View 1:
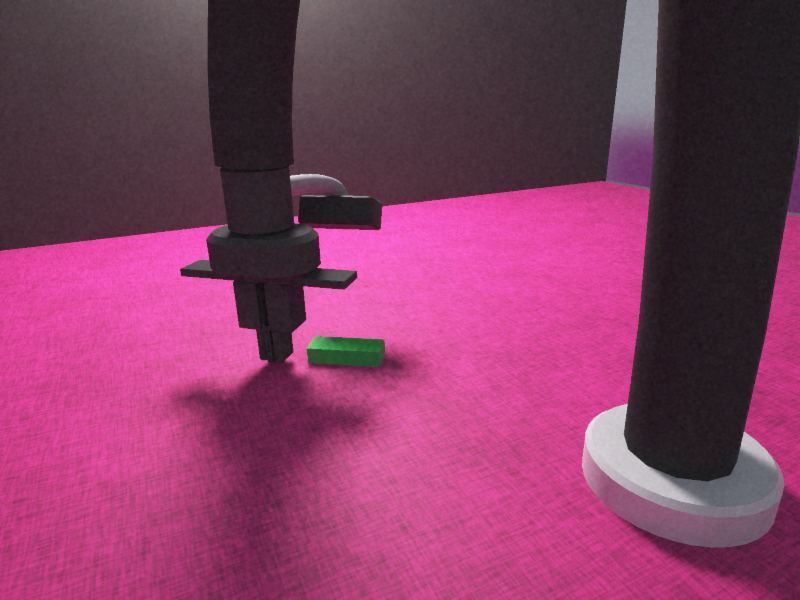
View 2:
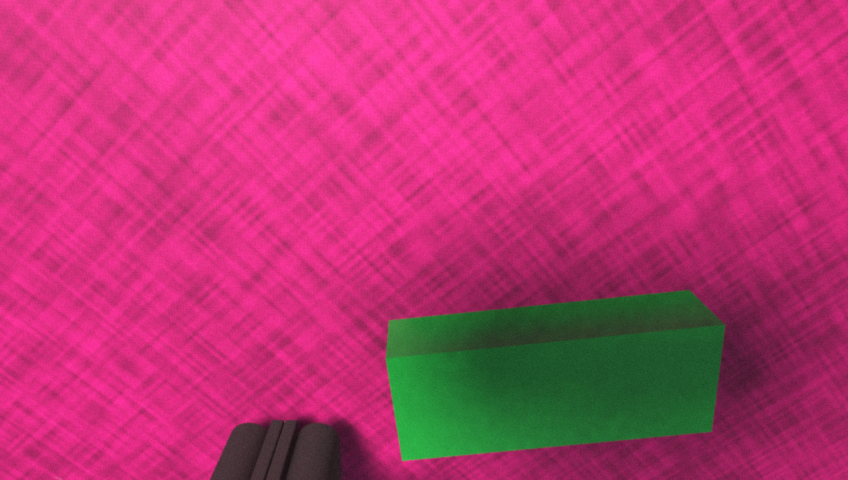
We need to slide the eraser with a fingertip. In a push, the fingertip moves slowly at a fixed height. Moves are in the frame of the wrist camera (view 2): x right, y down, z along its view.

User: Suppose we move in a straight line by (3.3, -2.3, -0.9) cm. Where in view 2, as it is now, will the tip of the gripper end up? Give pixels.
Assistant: (459, 353)

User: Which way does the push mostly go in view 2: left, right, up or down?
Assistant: right

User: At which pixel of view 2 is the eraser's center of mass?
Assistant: (546, 374)

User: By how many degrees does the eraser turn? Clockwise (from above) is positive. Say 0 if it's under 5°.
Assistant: 17

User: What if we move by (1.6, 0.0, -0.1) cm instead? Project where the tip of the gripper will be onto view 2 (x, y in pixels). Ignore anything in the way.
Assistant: (369, 461)
